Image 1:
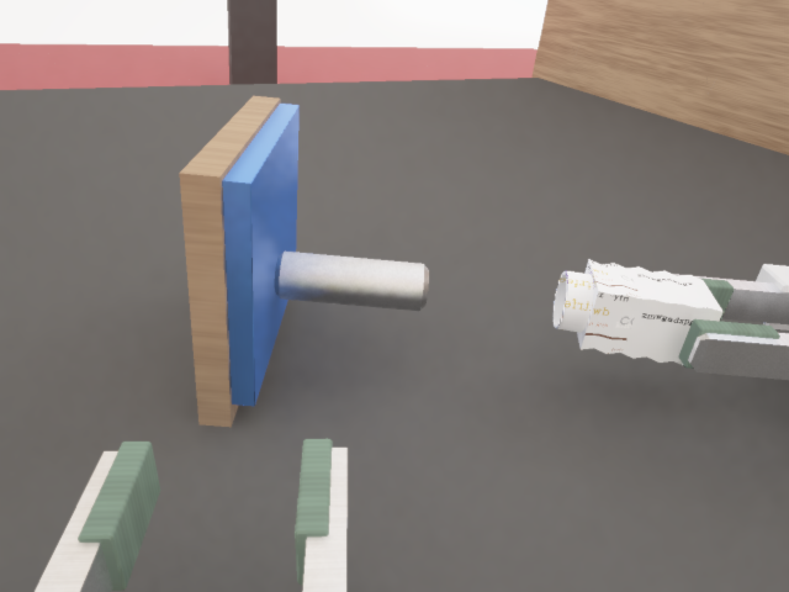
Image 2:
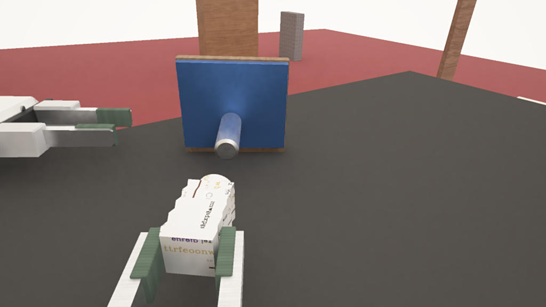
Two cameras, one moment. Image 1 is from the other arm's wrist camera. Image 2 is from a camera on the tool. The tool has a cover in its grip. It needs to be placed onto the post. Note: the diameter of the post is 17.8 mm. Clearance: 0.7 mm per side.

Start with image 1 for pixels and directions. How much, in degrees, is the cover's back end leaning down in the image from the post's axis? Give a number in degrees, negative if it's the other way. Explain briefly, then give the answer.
Leading end at (559, 299)
30 mm back along its center line: (641, 312)
If it were straight, that would be at (638, 306)
The difference has a component of 5.6 px down in the image
At about 2.68 px/mm, that's 5.6 / 2.68 = 2.1 mm
Its back end leans asin(2.1 / 30) = 4° that way, so its leading end points up in the image
Answer: 4
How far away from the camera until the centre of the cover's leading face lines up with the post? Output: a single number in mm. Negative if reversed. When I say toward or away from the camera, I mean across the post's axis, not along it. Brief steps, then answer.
Image 1: leading end at (559, 299), post at (426, 288)
Image 2: leading end at (216, 189), post at (226, 151)
Let g be the gap along the axis, d the offset away from image 1's camera, and s the offset downward in image 1
s ≈ -0.1 mm
In image 1 it looks 50.0 mm out along the axis: 1.0 g - 0.09 d = 50.0
In image 2 it looks -2.0 mm across the axis (right is positive): 0.95 d - 0.32 s = -2.0
Solving: g = 49.8 mm, d = -2.1 mm
Answer: 2.1
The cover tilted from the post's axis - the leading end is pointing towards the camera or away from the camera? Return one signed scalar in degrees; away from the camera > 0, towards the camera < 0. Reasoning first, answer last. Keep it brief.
Leading end at (559, 299)
30 mm back along its center line: (641, 312)
If it were straight, that would be at (638, 306)
The difference has a component of 4.1 px towards the camera
At about 1.19 px/mm, that's 4.1 / 1.19 = 3.4 mm
Its back end leans asin(3.4 / 30) = 7° that way, so its leading end points away from the camera
Answer: 7
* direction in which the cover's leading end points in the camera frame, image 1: [-0.98, -0.16, 0.08]
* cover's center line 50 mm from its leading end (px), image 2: (189, 254)
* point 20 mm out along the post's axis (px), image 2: (224, 165)
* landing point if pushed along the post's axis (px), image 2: (223, 149)
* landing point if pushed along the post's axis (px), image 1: (427, 287)
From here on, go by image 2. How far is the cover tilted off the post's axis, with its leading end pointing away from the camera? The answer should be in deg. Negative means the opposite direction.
-2
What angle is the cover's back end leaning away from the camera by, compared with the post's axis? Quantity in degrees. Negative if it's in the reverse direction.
2
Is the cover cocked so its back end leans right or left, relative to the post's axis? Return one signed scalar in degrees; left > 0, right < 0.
8
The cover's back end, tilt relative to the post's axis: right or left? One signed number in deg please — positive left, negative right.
8
